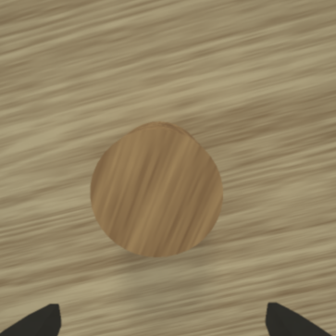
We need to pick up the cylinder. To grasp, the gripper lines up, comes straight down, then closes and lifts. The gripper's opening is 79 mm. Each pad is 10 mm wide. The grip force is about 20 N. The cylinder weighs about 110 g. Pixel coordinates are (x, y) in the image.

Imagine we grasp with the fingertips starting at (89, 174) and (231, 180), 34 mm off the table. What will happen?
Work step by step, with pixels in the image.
Way in: clear.
The fingers overlap it by 34 mm from their tips.
Width at the pads: 59 mm
Once gripped, the pads press on it head-on.
Weight: about 110 g
Center of mass: (158, 180), 2 mm horizontally from the middle of where it's gripped
The pads can hold that.
Answer: It's held firmly, and lifts cleanly.
